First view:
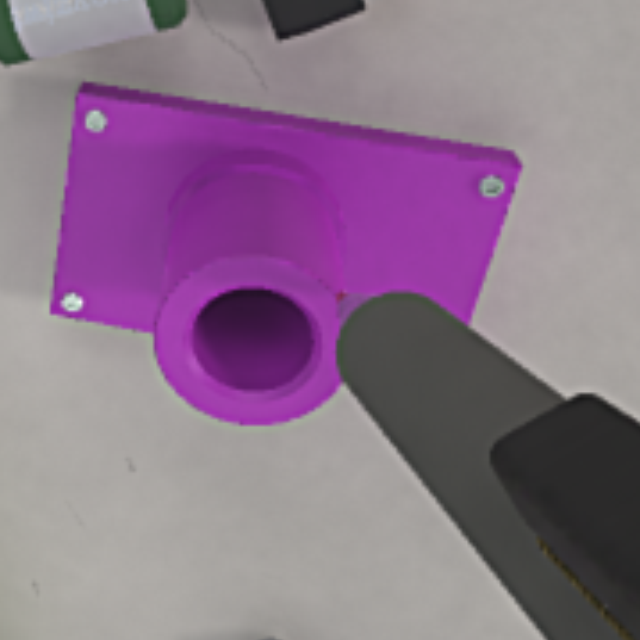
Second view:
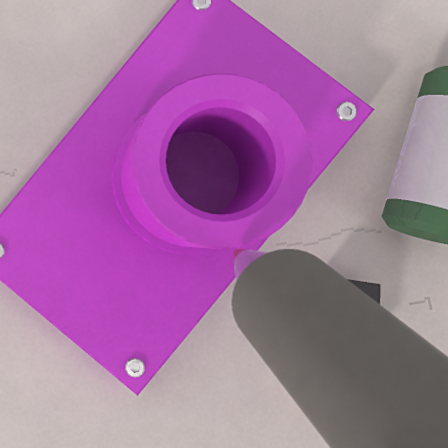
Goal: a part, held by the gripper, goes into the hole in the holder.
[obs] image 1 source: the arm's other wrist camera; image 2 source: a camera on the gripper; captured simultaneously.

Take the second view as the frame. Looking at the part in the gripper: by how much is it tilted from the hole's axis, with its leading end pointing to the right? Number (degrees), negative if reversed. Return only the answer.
-5
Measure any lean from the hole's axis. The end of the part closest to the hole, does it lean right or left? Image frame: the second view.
It leans left.
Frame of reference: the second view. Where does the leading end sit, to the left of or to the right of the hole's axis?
right
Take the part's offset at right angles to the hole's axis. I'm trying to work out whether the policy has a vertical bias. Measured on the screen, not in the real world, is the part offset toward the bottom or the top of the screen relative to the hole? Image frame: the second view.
Bottom
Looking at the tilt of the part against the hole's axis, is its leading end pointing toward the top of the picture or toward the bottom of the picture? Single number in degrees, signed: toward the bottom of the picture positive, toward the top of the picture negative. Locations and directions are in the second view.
-16
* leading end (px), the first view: [341, 296]
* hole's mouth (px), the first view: [251, 345]
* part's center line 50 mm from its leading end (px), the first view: [454, 406]
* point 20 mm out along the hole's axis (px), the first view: [251, 406]
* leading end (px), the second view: [237, 252]
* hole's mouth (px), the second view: [221, 160]
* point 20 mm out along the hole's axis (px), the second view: [240, 149]
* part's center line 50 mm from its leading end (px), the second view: [334, 349]
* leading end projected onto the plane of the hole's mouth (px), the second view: [236, 252]
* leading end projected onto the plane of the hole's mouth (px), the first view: [341, 292]
